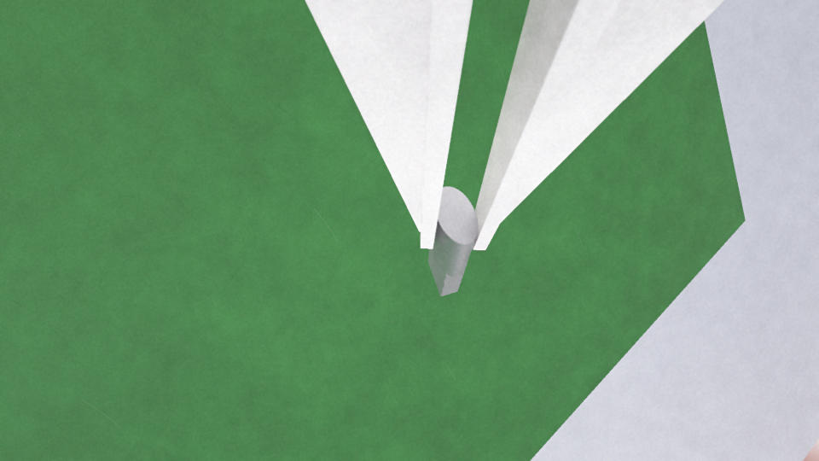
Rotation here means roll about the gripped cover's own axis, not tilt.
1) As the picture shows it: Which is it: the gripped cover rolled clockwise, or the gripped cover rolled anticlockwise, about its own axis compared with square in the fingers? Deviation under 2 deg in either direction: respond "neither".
anticlockwise
